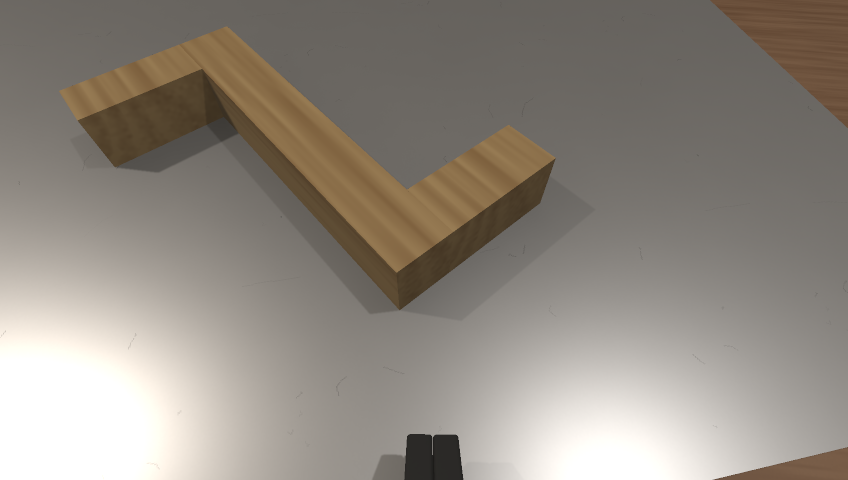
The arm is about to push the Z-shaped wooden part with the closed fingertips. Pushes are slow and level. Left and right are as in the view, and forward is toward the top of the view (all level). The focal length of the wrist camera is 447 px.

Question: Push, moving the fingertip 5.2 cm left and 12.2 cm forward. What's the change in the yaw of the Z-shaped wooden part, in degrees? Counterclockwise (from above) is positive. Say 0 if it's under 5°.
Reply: 17
